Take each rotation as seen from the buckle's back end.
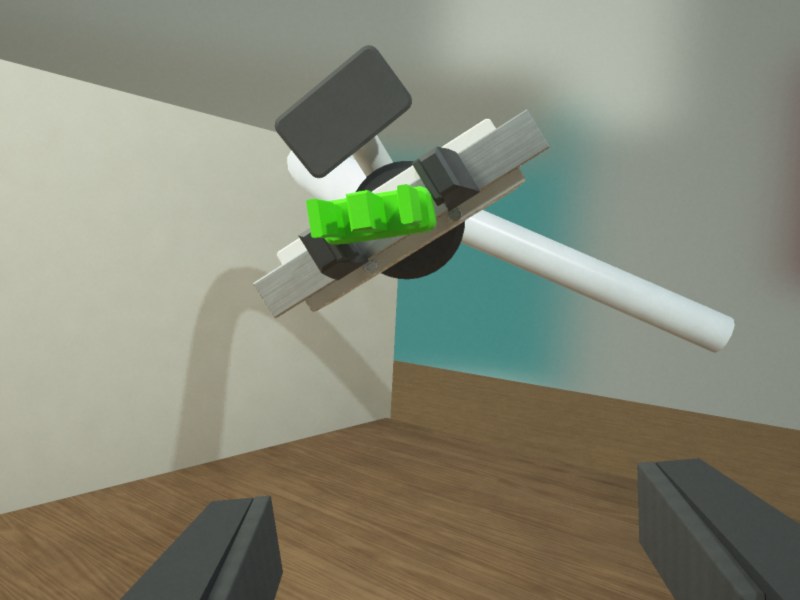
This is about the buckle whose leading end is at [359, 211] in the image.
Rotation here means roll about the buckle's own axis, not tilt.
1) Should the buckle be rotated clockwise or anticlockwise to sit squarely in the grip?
clockwise
